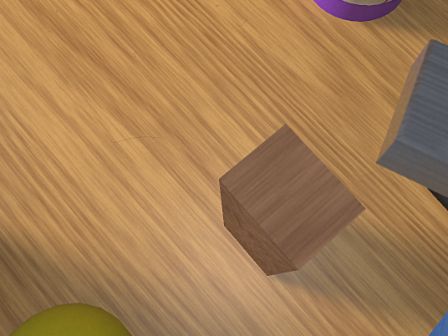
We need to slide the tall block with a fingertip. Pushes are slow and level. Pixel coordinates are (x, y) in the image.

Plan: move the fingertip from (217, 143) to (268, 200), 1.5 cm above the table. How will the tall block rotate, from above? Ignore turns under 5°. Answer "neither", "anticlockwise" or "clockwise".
clockwise
